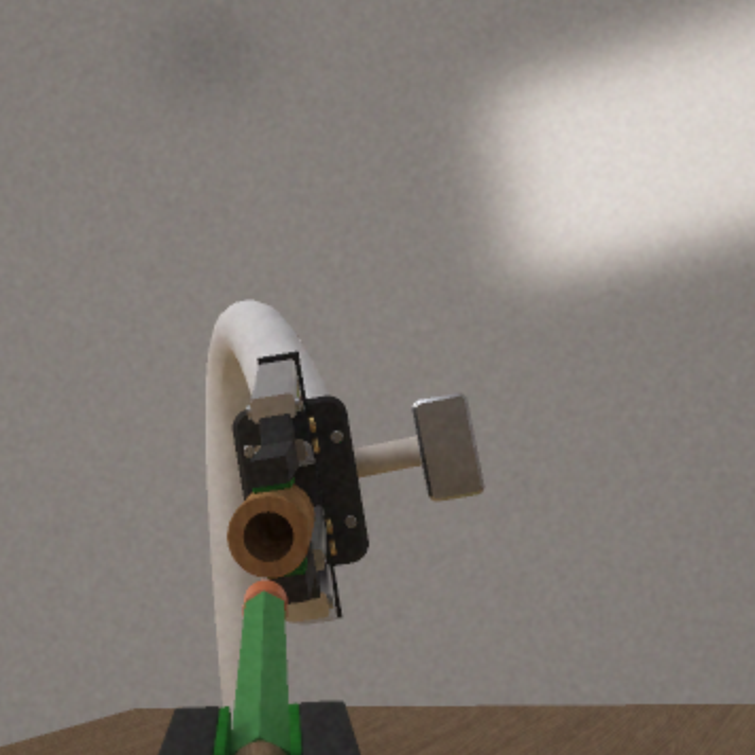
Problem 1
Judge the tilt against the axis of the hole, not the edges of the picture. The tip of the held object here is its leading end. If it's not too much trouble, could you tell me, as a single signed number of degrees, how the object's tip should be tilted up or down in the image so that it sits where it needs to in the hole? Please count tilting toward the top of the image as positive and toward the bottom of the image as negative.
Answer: -4°
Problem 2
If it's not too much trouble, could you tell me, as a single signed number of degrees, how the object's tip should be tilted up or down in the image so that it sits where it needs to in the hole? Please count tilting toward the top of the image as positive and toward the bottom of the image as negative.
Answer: -4°
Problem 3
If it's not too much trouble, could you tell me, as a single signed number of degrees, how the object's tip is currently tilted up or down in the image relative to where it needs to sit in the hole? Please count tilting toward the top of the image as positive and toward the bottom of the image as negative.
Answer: +4°
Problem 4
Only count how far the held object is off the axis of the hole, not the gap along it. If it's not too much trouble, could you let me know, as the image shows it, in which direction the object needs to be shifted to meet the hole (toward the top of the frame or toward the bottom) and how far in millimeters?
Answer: Toward the top of the frame, 13 mm
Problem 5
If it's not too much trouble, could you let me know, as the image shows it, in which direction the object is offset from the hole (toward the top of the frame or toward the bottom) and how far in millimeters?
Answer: Toward the bottom of the frame, 13 mm
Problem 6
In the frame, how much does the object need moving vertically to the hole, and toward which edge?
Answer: 13 mm, toward the top edge
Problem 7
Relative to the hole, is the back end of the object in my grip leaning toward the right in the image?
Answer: Yes
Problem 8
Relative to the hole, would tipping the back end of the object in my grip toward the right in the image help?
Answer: No
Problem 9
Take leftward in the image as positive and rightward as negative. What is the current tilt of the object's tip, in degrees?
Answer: 4°
